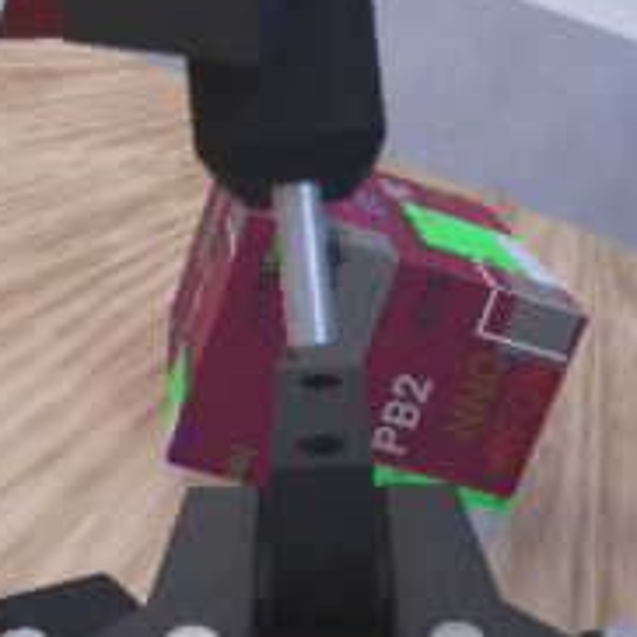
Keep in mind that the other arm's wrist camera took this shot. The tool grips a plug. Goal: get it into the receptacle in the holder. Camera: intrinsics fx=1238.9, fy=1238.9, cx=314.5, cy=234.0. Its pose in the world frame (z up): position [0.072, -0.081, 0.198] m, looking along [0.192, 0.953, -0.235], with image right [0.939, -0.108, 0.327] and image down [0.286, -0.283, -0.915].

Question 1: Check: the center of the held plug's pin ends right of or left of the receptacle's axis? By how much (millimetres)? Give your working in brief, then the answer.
Leading end at [312, 346], receptacle at [320, 411]
Gap along the axis ≈ 12.2 mm
Pushed straight in, it lands at [314, 458]
Its miss has a component of 6.9 px left
Scale that way ≈ 9.16 px/mm
Offset = 6.9 / 9.16 = 0.8 mm
Answer: left, 0.8 mm
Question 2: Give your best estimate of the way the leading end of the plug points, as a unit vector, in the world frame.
[0.37, -0.35, -0.86]
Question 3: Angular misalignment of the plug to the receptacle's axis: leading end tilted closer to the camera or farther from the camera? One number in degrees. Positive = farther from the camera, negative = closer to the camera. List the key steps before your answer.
If it were straight, the plug would be seen about 71° from end-on
It's seen about 89° from end-on
Its tail end leans 89 - 71 = 18° farther from the camera, so its leading end points closer to the camera
Answer: -18
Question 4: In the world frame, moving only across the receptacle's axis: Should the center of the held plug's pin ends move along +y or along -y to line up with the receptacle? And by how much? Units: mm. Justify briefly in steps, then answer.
Move right ≈ 0.8 mm, along [0.93, -0.10, 0.34]
Move farther from the camera ≈ 12.8 mm, along [0.11, 0.99, -0.01]
y: 0.8 × -0.1 + 12.8 × 0.99 = 12.6 mm
Answer: +y, 12.6 mm
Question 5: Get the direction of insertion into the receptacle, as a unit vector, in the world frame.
[0.34, -0.05, -0.94]
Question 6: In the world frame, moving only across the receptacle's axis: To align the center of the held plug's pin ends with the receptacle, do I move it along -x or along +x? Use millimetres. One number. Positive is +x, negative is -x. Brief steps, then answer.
Move right ≈ 0.8 mm, along [0.93, -0.10, 0.34]
Move farther from the camera ≈ 12.8 mm, along [0.11, 0.99, -0.01]
x: 0.8 × 0.93 + 12.8 × 0.11 = 2.2 mm
Answer: 2.2
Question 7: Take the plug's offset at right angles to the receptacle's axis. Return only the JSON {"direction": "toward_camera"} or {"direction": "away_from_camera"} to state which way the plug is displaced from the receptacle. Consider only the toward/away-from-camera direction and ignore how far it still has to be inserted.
{"direction": "toward_camera"}
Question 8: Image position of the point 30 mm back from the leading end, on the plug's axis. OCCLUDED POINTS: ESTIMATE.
[283, 56]
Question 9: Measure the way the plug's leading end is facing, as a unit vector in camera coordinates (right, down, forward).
[0.10, 0.99, -0.06]
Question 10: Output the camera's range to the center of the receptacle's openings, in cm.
14.3 cm
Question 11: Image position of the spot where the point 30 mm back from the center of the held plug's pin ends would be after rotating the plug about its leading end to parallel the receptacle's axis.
[307, 49]
